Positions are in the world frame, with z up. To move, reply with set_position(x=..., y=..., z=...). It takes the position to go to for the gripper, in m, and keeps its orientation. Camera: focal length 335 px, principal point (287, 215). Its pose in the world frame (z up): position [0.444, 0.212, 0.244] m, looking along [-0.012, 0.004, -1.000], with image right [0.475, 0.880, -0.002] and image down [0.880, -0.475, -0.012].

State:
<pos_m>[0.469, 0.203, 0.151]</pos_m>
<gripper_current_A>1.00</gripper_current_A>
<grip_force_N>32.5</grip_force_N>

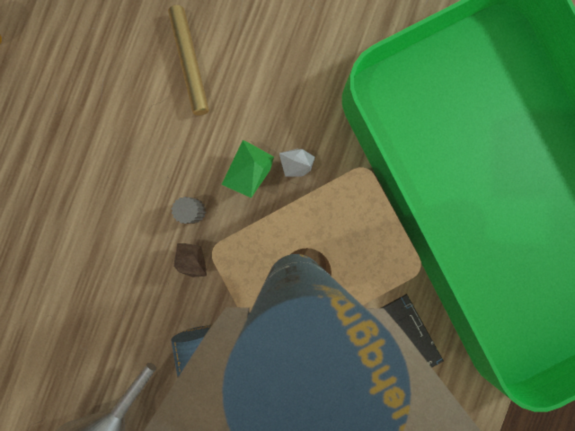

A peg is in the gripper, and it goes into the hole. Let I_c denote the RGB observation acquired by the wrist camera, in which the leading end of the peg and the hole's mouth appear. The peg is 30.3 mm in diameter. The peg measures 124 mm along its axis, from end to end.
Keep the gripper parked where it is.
set_position(x=0.469, y=0.203, z=0.151)
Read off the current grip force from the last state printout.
32.5 N
